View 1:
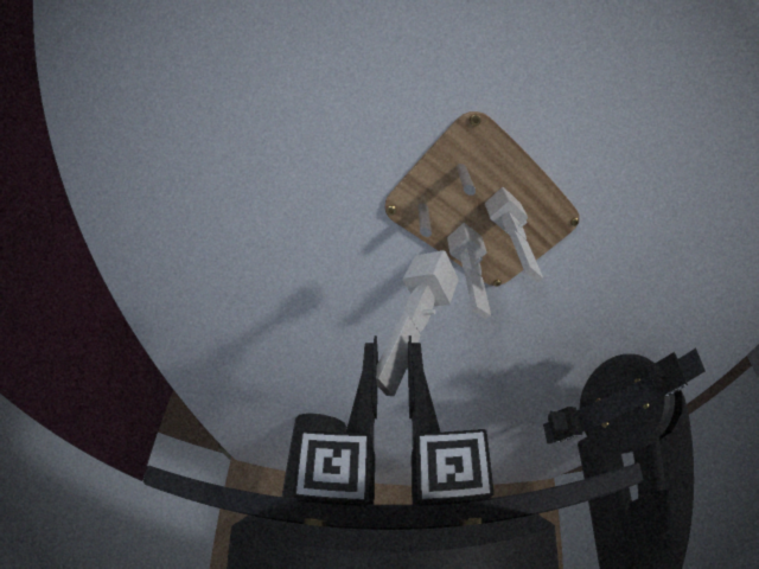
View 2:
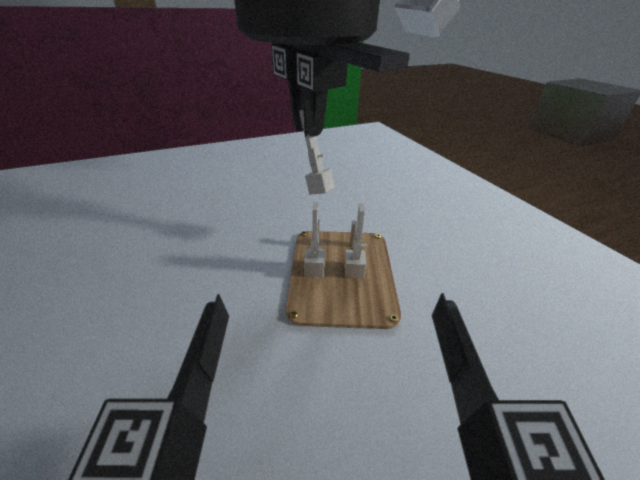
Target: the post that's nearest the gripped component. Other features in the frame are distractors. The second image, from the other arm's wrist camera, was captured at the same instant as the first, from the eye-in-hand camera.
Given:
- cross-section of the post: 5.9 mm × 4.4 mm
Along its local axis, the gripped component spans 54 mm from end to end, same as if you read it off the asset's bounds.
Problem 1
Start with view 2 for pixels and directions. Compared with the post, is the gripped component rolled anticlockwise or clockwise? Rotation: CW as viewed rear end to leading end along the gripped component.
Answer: Clockwise

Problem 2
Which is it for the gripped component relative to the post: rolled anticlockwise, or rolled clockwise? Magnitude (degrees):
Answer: Clockwise, 23°

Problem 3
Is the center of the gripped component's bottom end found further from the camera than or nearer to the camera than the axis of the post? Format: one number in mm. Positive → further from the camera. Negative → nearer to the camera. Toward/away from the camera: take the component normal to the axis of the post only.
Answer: -0.9

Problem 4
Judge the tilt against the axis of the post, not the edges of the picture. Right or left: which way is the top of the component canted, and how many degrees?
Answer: Left, 13 degrees

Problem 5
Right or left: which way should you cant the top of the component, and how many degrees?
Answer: Right, 13 degrees

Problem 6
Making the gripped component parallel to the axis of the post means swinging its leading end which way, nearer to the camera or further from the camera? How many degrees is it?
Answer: Further, 16°

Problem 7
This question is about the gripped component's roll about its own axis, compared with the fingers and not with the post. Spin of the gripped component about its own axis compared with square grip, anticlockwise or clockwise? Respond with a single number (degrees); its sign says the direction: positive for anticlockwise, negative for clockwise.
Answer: 29

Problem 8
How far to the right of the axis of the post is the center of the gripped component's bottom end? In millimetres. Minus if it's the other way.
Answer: 3.4
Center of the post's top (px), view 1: (425, 232)
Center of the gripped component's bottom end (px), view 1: (436, 267)
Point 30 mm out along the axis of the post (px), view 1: (429, 278)
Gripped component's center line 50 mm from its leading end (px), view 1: (387, 376)
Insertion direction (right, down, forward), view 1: [0.05, -0.70, 0.71]
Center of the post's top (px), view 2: (316, 221)
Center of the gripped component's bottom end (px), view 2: (322, 191)
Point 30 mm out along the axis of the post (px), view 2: (317, 185)
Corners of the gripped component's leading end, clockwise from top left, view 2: (308, 195), (318, 188), (335, 187), (325, 193)
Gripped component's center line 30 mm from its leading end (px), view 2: (312, 147)
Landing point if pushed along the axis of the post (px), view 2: (321, 222)
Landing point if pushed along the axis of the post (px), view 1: (432, 228)
